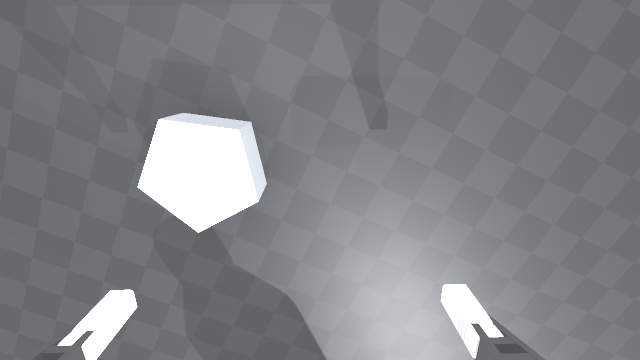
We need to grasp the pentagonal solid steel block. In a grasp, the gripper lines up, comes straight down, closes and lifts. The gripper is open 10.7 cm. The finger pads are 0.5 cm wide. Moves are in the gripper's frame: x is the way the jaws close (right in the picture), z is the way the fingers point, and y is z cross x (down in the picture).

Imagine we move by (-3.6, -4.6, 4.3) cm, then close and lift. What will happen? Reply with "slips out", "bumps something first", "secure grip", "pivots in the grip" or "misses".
secure grip

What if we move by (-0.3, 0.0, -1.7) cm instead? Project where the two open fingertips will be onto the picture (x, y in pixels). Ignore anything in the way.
(91, 338) and (452, 331)

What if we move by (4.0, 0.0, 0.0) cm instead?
(251, 295) and (553, 290)
